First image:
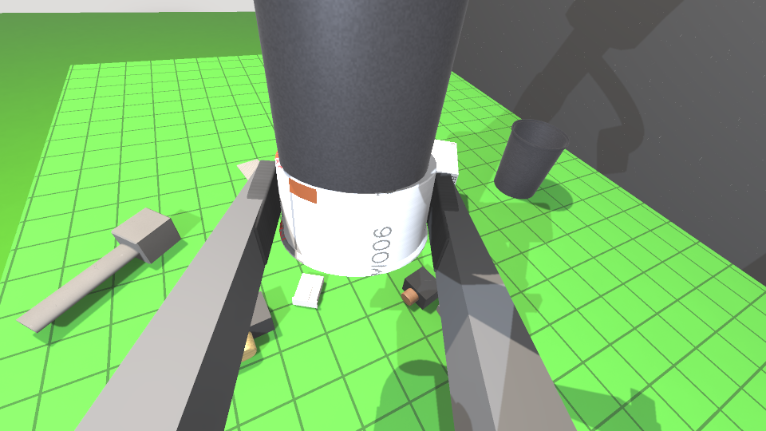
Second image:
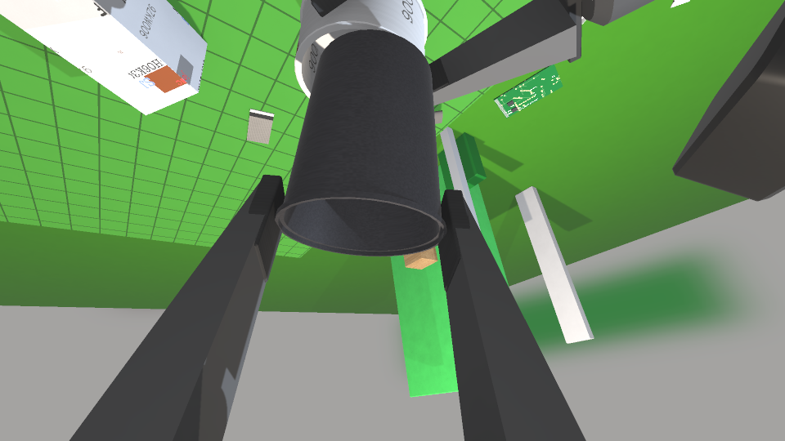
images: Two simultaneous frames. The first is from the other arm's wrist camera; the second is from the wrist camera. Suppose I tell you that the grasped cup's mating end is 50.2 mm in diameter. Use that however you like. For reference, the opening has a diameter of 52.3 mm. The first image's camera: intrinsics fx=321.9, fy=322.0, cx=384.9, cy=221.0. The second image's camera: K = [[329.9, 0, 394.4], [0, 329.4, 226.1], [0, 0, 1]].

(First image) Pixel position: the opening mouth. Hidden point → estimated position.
(358,154)

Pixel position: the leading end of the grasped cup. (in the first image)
(355,157)

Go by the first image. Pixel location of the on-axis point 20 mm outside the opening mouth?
(360,98)

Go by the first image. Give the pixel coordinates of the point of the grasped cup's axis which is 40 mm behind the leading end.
(361,22)

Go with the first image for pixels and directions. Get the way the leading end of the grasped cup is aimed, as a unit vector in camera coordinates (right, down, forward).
[-0.09, 0.83, 0.55]

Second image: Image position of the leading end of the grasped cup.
(375,80)

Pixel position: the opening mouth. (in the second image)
(360,81)

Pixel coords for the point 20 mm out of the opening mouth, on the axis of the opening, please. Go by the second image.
(357,117)

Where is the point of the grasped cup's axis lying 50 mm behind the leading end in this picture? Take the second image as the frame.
(366,179)

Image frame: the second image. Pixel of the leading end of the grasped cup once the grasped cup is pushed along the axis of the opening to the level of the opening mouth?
(375,77)

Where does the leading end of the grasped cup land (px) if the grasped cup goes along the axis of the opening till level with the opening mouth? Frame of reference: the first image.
(355,162)

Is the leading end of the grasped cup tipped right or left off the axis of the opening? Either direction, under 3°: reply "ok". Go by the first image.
ok

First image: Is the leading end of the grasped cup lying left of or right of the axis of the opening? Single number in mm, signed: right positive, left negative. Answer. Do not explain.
-1.0

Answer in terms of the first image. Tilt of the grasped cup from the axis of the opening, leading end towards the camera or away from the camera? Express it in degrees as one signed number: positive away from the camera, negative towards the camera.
-1

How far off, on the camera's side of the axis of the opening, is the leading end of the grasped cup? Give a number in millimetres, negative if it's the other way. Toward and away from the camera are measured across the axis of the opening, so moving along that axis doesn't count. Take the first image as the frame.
+7.2

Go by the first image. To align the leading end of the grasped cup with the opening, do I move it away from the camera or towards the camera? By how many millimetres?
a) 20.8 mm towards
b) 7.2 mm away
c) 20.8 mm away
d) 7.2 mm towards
b

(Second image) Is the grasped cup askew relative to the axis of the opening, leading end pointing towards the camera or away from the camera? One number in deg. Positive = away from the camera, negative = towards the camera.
0
